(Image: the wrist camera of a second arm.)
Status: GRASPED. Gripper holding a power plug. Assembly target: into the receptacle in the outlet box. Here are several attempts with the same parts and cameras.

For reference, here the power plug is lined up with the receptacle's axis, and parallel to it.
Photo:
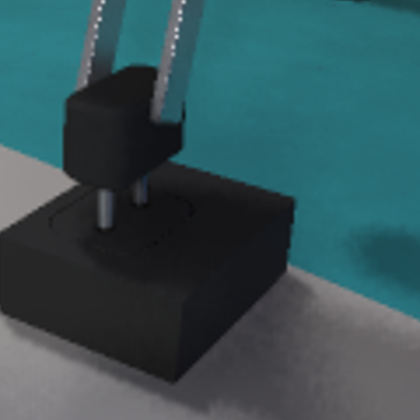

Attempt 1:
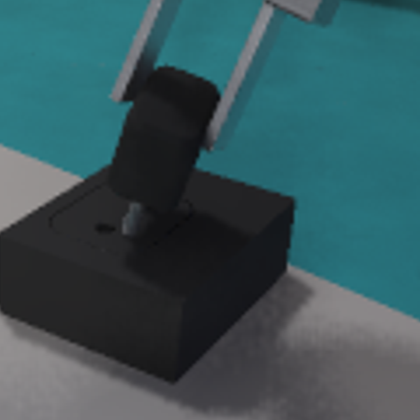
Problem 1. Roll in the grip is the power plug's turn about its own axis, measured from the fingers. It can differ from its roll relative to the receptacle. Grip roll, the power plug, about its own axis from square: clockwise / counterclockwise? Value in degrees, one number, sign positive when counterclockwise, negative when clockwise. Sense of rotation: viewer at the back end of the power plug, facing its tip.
+18

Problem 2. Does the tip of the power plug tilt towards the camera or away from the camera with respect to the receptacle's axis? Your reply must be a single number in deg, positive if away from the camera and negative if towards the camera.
+8

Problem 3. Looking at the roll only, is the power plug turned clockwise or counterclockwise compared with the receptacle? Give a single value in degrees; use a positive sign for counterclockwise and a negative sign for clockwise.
+18
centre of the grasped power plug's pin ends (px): (136, 215)
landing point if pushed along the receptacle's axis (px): (136, 220)
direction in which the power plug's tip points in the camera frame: [-0.18, 0.77, 0.62]

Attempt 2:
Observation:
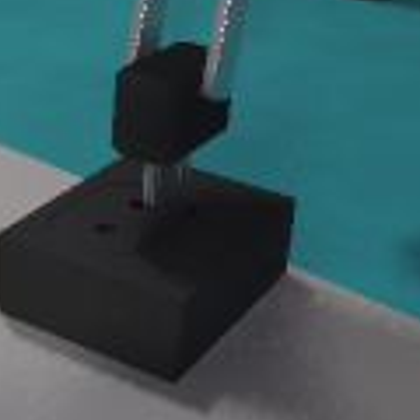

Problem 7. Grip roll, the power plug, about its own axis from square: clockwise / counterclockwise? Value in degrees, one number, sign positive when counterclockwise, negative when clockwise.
0

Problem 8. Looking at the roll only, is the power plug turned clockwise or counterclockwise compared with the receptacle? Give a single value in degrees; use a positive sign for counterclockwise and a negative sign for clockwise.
0
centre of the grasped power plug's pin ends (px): (165, 191)
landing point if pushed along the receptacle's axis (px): (164, 214)
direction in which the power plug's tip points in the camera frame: [-0.01, 0.88, 0.48]

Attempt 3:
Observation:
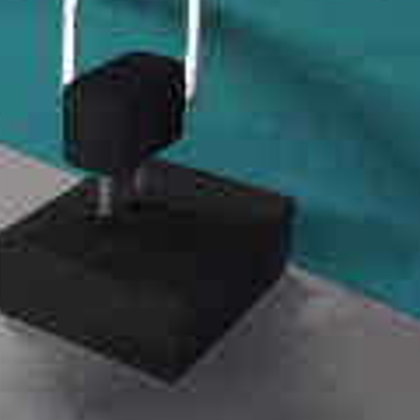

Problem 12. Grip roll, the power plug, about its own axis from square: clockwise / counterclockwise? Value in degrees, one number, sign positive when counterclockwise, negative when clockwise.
-29

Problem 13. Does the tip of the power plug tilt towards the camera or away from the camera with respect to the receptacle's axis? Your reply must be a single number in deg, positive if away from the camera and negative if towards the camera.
0

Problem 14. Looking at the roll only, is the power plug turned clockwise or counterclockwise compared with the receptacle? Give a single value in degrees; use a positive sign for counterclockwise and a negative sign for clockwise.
0
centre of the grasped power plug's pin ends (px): (122, 201)
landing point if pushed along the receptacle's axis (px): (121, 215)
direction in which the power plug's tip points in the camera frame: [0.03, 0.88, 0.47]

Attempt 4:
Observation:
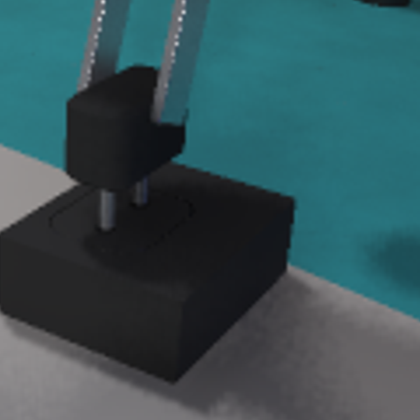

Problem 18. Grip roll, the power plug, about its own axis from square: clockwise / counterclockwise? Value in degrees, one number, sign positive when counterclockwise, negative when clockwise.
+3

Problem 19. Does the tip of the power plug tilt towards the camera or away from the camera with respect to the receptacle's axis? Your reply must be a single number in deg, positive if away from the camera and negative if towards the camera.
0

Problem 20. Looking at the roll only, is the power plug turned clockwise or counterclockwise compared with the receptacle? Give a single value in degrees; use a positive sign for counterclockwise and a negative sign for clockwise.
0
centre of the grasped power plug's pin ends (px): (123, 214)
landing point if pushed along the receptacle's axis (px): (123, 215)
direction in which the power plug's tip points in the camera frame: [0.02, 0.88, 0.48]

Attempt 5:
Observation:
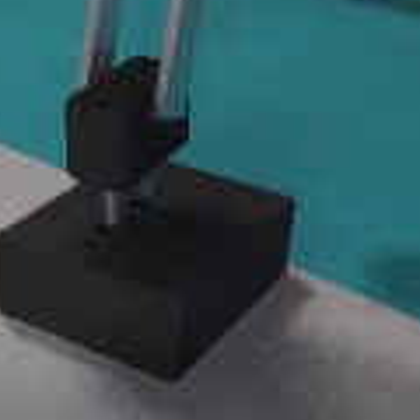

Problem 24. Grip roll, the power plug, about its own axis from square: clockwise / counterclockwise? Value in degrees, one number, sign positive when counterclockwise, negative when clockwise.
0

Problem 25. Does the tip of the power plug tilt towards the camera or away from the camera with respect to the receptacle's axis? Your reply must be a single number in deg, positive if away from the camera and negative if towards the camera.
+4

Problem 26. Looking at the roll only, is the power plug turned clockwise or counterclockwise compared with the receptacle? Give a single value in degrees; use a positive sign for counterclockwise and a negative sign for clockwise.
0
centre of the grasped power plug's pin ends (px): (129, 208)
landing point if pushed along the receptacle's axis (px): (129, 219)
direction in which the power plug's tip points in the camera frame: [0.08, 0.84, 0.53]

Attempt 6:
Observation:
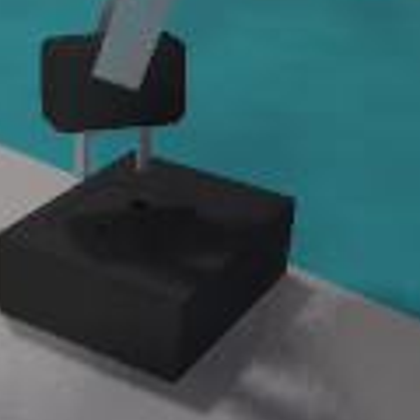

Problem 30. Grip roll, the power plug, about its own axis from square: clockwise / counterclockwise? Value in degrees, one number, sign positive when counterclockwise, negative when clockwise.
+14

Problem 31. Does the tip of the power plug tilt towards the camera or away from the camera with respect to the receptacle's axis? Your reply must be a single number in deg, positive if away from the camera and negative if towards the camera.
-6

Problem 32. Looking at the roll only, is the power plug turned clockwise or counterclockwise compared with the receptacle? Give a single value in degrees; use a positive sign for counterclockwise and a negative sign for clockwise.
-41
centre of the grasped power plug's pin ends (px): (112, 173)
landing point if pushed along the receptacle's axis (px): (111, 207)
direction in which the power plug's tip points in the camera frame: [0.05, 0.92, 0.38]

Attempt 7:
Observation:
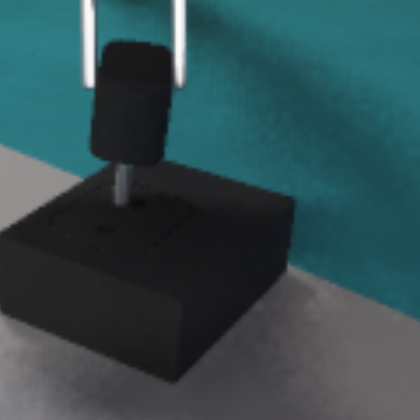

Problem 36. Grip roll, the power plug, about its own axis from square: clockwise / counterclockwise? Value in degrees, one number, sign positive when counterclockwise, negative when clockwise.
0

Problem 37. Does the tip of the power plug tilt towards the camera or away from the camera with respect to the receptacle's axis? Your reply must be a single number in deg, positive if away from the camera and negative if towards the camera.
0

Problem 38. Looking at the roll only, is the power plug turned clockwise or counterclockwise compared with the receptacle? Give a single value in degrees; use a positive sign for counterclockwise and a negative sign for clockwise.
+28
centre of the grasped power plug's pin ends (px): (122, 188)
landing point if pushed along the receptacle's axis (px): (121, 206)
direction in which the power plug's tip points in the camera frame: [-0.04, 0.87, 0.48]
